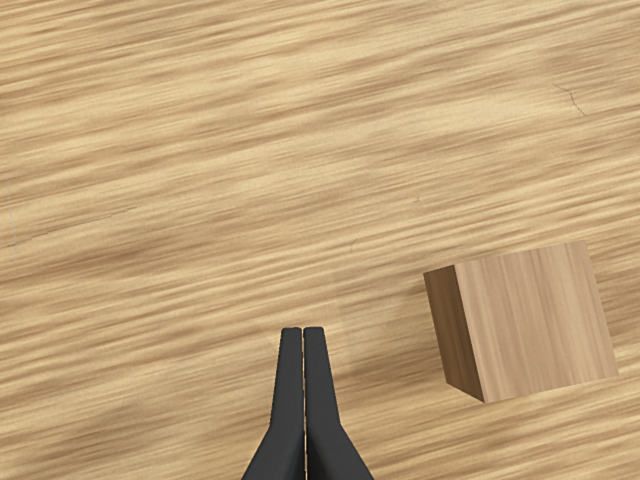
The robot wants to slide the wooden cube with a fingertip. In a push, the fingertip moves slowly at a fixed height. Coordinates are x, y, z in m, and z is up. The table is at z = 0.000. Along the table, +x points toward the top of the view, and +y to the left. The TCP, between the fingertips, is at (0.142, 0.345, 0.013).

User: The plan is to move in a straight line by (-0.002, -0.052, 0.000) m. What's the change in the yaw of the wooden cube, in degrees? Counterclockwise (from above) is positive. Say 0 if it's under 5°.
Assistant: 29

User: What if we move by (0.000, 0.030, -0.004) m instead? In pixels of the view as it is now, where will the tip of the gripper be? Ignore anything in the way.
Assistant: (182, 359)

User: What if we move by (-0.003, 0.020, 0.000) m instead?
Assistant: (221, 375)
